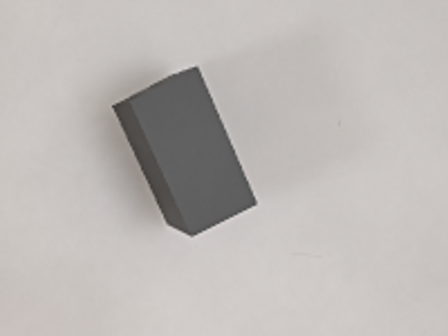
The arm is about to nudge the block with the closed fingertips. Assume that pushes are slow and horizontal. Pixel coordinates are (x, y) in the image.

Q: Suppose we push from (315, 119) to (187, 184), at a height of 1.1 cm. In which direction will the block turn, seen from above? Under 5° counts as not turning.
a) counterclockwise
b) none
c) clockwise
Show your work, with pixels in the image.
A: In the image, it goes mostly left.
The center of mass is at (181, 152). Projected to the push's height, it's at (175, 152).
The push's line passes below the center of mass.
Pushing left, below the center of mass, turns it clockwise.
Answer: c
